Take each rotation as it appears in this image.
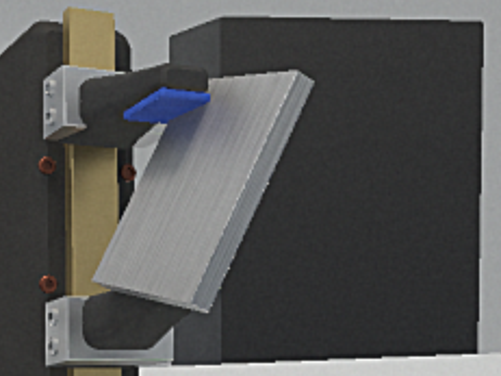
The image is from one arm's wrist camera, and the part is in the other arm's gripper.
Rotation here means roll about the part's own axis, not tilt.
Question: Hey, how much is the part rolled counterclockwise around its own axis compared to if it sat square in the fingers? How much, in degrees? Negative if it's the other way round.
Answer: -23
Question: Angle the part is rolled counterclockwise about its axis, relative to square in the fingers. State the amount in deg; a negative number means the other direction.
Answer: -23
